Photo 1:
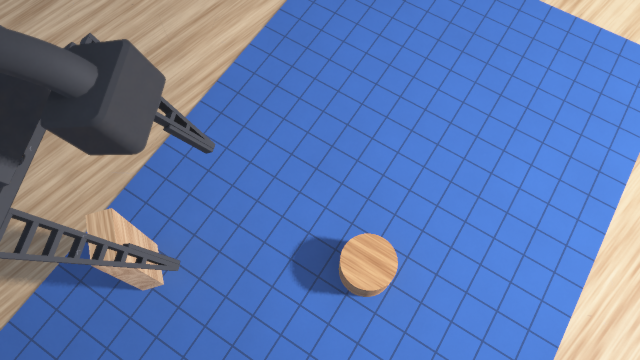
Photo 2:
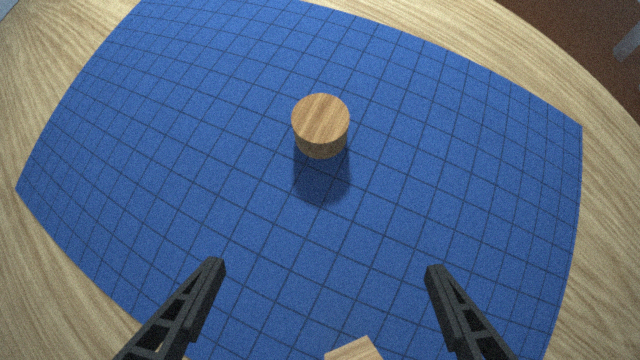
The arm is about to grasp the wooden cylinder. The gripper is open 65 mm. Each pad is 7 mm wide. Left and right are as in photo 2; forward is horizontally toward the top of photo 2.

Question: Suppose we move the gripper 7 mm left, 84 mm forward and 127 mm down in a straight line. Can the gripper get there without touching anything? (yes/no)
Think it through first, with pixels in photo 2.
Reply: Path of the gripper's tip: [325, 272] to [316, 164]
Height above the table: 120 mm to -7 mm
After 142 mm, a finger hits the table at [271, 169].
Answer: no
